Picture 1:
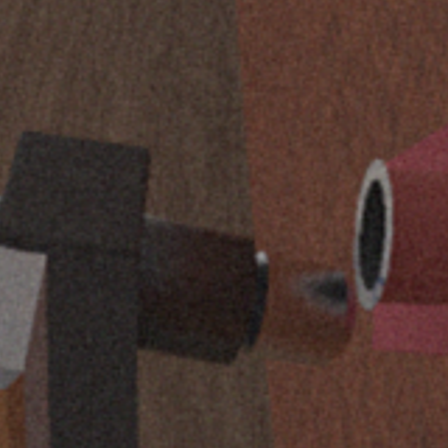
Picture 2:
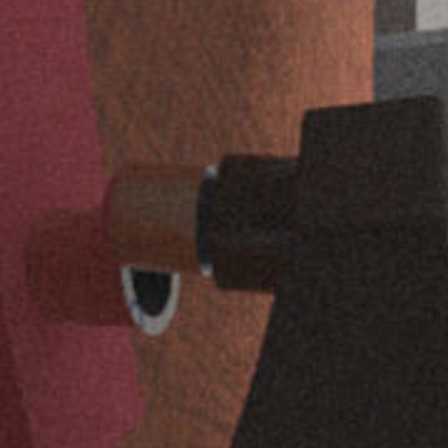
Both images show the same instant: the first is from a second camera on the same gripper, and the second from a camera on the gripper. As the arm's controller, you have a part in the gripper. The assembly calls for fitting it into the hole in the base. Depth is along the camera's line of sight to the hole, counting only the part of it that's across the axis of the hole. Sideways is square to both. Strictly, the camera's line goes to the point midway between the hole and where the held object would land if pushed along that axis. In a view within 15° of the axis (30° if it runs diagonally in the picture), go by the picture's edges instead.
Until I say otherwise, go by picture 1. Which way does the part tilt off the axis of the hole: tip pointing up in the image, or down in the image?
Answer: Down

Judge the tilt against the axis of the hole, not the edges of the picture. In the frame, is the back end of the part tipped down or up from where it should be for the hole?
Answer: up

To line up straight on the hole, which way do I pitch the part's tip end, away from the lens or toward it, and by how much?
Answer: Toward the lens, 7.0°

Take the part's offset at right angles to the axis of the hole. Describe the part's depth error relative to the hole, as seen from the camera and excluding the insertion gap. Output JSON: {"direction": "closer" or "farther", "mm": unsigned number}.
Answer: {"direction": "farther", "mm": 9.4}
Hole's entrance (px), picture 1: (372, 234)
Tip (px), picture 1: (343, 319)
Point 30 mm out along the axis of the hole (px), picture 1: (118, 212)
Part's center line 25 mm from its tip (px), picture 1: (149, 284)
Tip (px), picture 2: (114, 212)
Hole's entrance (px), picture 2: (152, 267)
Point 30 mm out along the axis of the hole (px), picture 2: (374, 261)
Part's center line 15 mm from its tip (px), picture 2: (234, 222)
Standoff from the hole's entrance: 0.9 mm
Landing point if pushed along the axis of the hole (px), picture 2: (107, 212)
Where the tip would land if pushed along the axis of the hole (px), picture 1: (349, 319)
